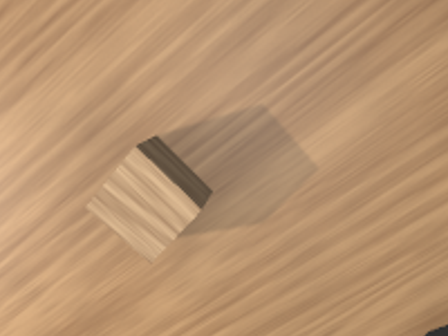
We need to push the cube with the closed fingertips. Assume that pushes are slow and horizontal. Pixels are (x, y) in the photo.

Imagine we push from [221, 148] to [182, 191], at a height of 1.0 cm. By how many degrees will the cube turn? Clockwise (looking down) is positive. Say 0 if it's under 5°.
38
